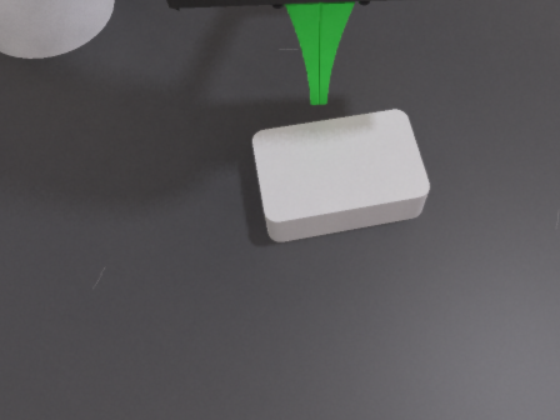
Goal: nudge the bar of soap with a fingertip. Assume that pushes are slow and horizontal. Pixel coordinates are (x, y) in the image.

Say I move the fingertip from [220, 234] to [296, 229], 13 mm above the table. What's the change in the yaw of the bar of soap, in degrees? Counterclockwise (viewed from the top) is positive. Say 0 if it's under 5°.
12
